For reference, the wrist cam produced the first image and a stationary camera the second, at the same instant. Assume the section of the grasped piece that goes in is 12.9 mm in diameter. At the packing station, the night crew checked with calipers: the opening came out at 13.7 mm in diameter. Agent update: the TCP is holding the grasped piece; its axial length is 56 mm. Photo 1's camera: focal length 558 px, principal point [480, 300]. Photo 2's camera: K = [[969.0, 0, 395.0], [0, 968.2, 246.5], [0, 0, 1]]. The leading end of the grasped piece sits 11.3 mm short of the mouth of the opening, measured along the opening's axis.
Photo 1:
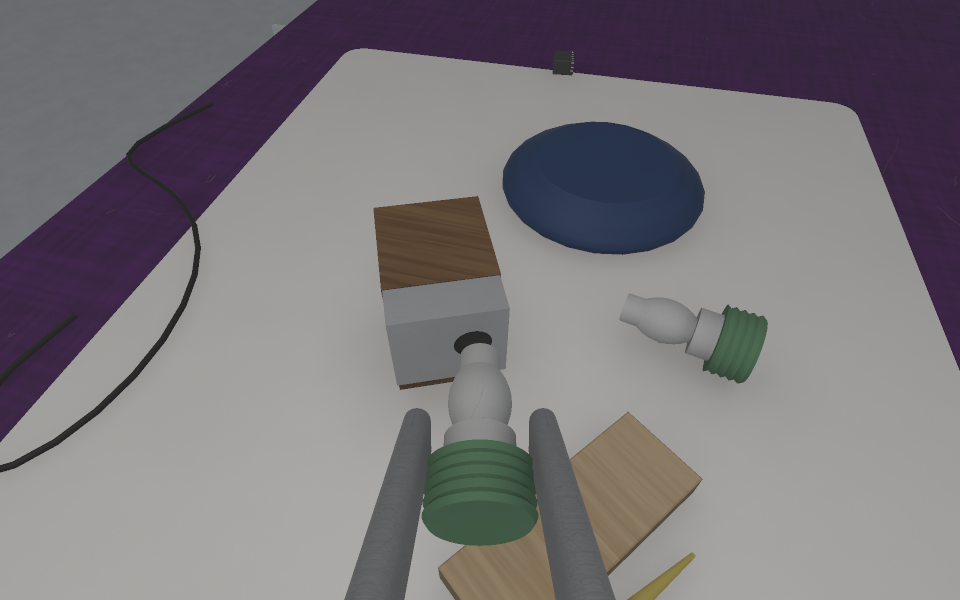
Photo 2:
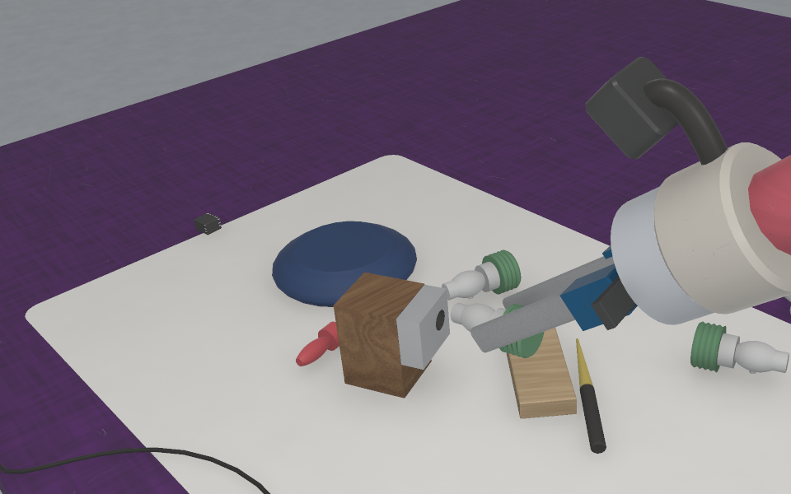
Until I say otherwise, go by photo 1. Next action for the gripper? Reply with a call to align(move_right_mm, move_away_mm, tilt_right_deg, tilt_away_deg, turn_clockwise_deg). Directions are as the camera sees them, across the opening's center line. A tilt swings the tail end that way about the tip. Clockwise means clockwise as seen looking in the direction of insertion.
align(-1.4, 8.2, 10, 4, 0)
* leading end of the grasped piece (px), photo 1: [480, 355]
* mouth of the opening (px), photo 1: [473, 343]
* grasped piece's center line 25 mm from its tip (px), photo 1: [480, 421]
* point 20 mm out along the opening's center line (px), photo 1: [483, 391]
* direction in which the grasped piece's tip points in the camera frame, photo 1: [0.00, -0.71, 0.70]
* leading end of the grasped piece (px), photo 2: [456, 312]
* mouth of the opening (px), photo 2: [440, 320]
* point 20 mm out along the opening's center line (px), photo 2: [469, 326]
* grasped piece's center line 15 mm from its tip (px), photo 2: [475, 318]
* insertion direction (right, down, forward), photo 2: [-0.89, -0.16, 0.43]
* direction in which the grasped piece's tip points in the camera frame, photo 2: [-0.79, -0.20, 0.58]
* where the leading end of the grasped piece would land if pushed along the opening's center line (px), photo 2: [439, 309]
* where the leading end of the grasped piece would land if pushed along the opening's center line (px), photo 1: [473, 328]
